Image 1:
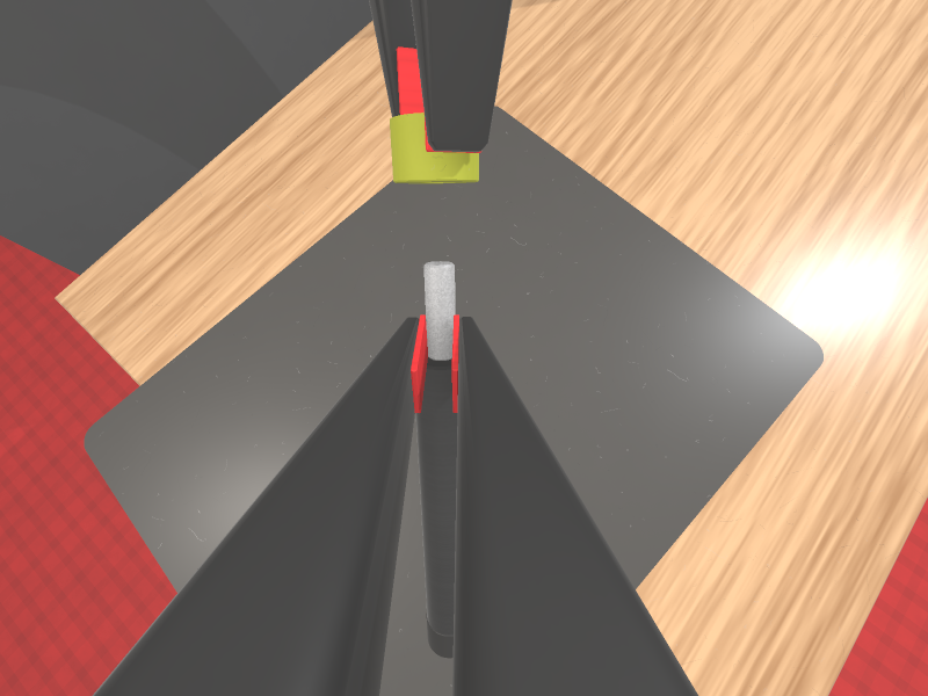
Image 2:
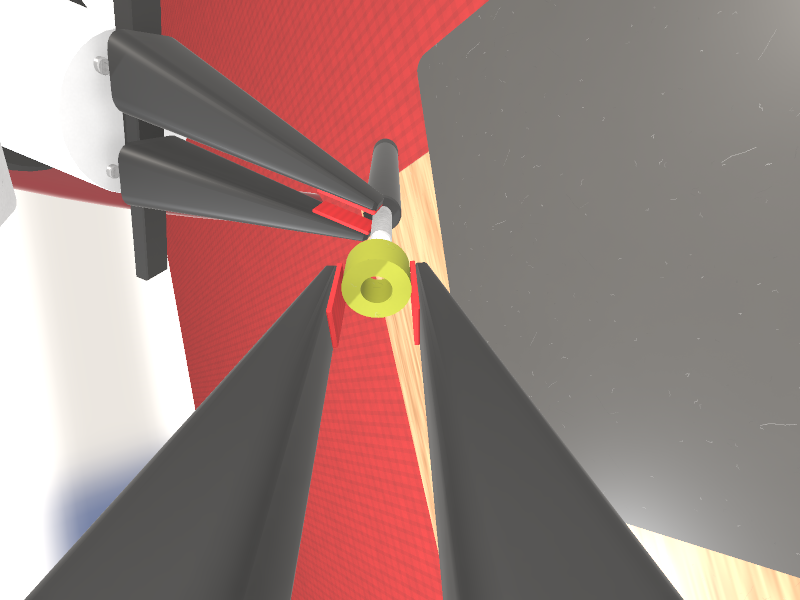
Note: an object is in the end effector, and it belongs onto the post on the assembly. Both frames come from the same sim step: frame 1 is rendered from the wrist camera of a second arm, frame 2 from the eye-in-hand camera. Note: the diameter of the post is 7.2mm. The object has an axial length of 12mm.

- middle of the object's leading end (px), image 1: (436, 182)
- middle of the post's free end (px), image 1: (439, 263)
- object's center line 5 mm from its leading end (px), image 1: (435, 157)
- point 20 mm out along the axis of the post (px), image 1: (436, 170)
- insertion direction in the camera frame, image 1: [0.01, 0.94, 0.35]
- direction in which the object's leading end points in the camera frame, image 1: [0.01, 0.94, 0.34]
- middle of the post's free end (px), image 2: (380, 241)
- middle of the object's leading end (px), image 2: (377, 267)
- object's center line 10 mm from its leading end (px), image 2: (376, 286)
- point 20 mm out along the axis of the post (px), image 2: (379, 272)
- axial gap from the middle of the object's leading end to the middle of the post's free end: 18 mm
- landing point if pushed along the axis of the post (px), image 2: (379, 240)
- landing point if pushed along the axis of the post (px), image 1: (438, 263)

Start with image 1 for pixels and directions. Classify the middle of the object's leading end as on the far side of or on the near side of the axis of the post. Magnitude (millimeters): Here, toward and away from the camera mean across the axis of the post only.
1 mm to the near side

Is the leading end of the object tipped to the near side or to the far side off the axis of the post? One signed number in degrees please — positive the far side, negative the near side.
0

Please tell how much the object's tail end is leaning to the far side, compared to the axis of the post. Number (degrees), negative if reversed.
0

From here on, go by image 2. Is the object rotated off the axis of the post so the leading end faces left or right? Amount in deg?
0°
